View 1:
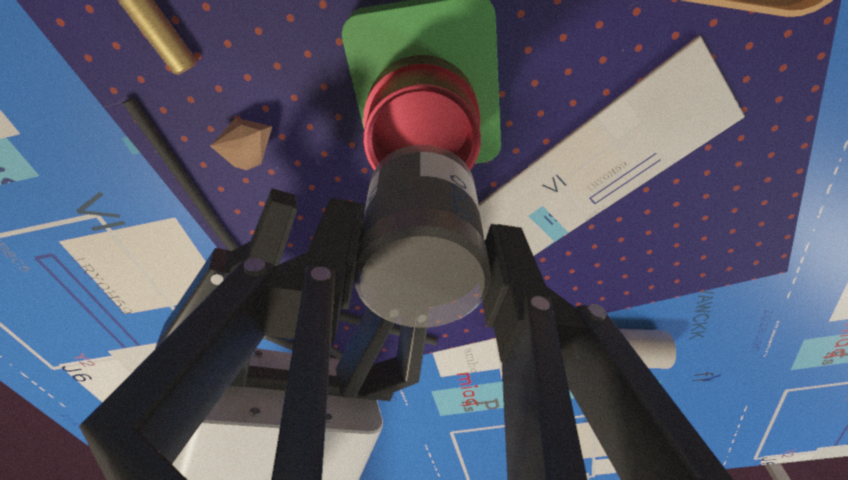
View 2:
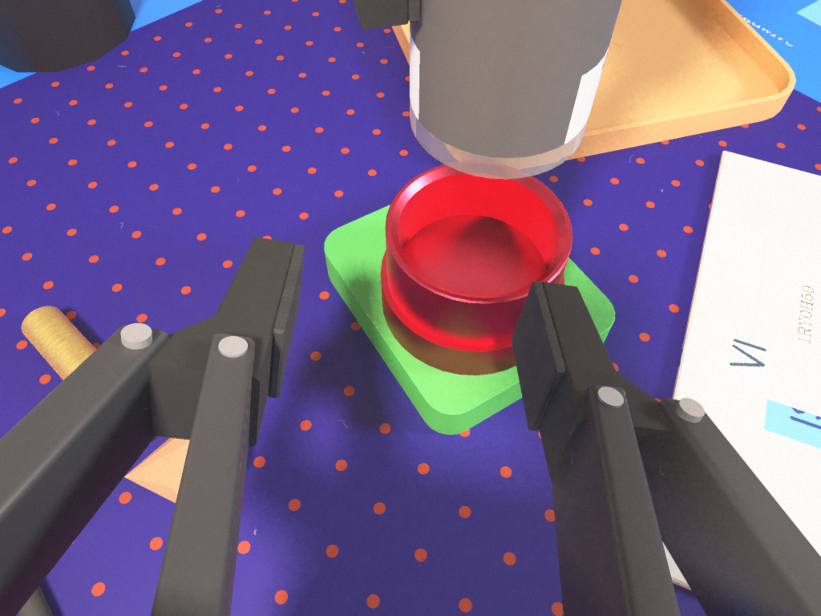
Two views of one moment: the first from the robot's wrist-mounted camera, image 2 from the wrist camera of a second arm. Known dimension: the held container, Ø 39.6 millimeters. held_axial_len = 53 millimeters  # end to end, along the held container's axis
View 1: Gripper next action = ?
It's lined up and straight, so guide it straight in.
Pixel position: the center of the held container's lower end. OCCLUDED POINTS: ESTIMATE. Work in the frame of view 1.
(422, 190)
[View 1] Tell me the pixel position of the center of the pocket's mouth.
(422, 143)
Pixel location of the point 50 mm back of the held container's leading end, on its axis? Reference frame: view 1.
(422, 278)
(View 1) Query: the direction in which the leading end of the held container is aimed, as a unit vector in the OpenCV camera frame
[-0.01, -0.61, 0.79]
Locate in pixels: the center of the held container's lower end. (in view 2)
(495, 123)
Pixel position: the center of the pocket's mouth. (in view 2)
(478, 225)
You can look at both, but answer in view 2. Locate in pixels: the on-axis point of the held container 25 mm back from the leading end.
(509, 24)
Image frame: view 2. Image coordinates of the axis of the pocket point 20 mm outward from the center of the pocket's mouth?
(486, 173)
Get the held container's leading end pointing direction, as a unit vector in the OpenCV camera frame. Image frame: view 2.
[-0.01, 0.57, 0.82]
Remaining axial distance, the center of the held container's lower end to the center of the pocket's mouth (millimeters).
37 mm
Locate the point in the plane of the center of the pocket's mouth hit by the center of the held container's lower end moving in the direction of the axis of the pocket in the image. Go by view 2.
(480, 229)
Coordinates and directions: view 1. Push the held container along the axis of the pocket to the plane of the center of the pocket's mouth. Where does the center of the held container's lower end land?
(421, 146)
